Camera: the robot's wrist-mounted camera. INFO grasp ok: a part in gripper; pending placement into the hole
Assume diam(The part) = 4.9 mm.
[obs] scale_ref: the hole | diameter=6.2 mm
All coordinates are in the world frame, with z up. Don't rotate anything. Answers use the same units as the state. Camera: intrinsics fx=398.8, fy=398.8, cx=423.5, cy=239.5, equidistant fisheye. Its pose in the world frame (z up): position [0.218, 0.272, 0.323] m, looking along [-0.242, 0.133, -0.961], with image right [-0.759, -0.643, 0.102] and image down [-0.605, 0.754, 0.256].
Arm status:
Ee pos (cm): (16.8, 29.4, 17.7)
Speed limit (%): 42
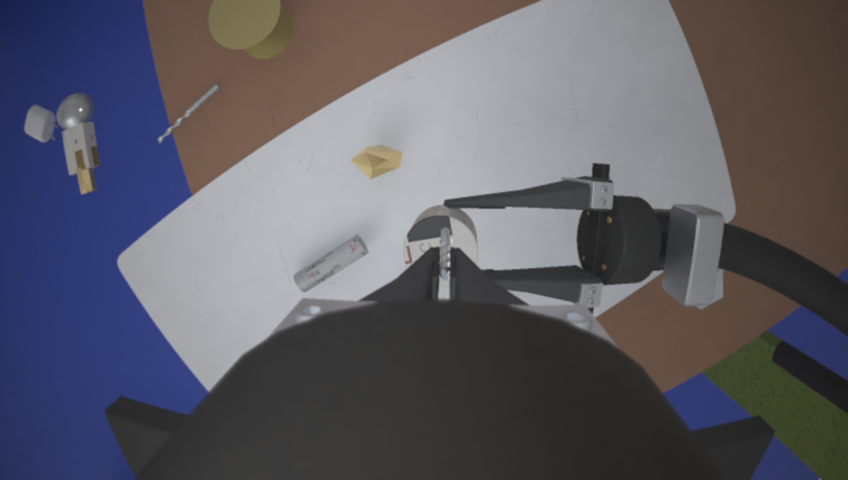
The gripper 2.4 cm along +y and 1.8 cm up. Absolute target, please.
(16.8, 31.8, 19.5)
